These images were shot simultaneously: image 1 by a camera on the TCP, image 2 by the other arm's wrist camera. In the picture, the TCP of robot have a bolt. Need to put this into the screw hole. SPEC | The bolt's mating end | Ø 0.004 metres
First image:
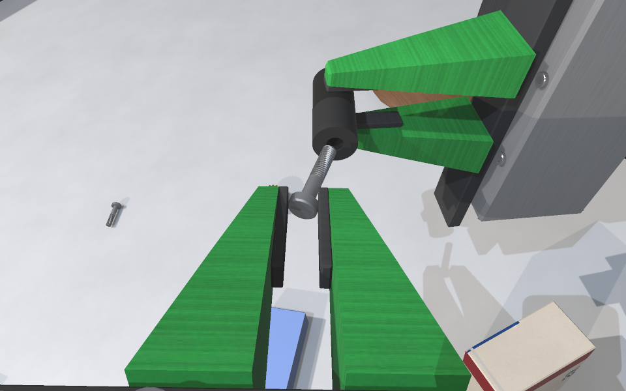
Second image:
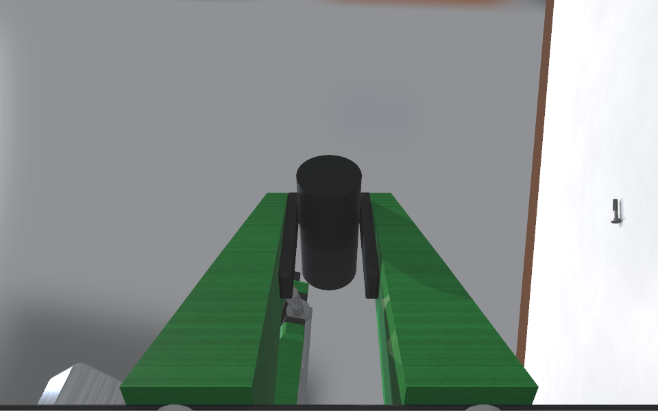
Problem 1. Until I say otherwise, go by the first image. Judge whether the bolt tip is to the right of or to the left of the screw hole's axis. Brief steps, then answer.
Tip at (329, 150), screw hole at (335, 144)
Gap along the axis ≈ 14.0 mm
Pushed straight in, it lands at (328, 116)
Its miss has a component of 5.5 px to the left
Scale that way ≈ 3.37 px/mm
Offset = 5.5 / 3.37 = 1.6 mm
=> left
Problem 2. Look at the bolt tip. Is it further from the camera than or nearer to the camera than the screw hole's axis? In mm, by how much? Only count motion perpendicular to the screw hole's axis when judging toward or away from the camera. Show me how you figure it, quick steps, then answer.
The first image: tip at (329, 150), screw hole at (335, 144)
The second image: tip at (290, 292), screw hole at (328, 268)
Let g be the gap along the axis, d the offset away from the first image's camera, and s the offset to the right in the first image
s ≈ -1.6 mm
In the first image it looks 1.5 mm out along the axis: 0.68 g + 0.73 d + 0.01 s = 1.5
In the second image it looks -10.7 mm across the axis (right is positive): 0.99 d - 0.13 s = -10.7
Solving: g = 14.1 mm, d = -11.0 mm
=> nearer, 11.0 mm
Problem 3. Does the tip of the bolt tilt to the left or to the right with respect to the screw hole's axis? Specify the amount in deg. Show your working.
Tip at (329, 150)
20 mm back along its center line: (303, 205)
If it were straight, that would be at (331, 207)
The difference has a component of 27.6 px to the left
At about 4.12 px/mm, that's 27.6 / 4.12 = 6.7 mm
Its rear end leans asin(6.7 / 20) = 20° that way, so its tip points to the right
=> right, 20°
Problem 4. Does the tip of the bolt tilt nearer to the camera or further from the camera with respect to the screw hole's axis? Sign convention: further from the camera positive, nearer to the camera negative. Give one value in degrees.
-1
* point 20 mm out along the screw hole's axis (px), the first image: (337, 193)
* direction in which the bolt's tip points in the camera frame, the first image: [0.34, -0.73, 0.59]
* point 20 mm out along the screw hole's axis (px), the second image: (328, 313)
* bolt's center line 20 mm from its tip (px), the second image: (298, 311)
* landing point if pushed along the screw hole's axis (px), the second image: (288, 259)
